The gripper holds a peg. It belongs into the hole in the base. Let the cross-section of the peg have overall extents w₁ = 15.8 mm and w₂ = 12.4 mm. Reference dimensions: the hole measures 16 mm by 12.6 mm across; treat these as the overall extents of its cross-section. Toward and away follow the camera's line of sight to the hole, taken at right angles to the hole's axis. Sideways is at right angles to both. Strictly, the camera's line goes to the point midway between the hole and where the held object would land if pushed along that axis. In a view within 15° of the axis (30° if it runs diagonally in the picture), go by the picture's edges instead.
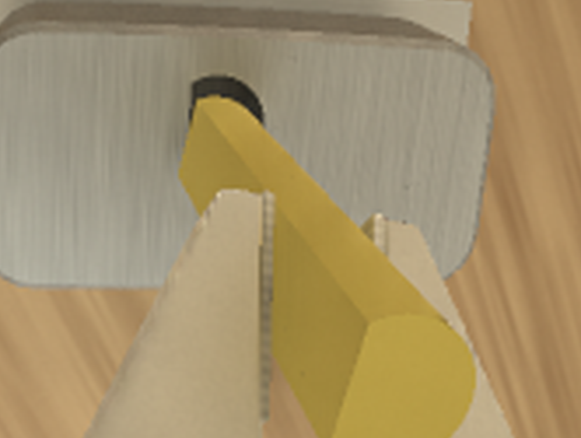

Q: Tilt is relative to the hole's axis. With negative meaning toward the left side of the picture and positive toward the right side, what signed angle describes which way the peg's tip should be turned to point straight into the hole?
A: +3.1°

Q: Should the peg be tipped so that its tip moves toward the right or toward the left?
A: Its tip should move toward the right.

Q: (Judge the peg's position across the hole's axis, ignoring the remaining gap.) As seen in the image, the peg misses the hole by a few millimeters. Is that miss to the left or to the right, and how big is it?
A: To the left, 2.1 mm

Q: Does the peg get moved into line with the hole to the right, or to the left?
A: right

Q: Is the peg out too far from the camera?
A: Yes

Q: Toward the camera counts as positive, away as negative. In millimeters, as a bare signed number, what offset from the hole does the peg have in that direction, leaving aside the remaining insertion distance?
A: -2.5

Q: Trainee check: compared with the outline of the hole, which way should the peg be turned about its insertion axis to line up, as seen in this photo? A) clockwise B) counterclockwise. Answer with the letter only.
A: B

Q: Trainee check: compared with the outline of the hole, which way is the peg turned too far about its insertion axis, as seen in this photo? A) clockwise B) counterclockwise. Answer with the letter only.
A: A

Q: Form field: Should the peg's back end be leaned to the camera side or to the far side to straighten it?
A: The back end should be leaned 1.6° to the camera side.
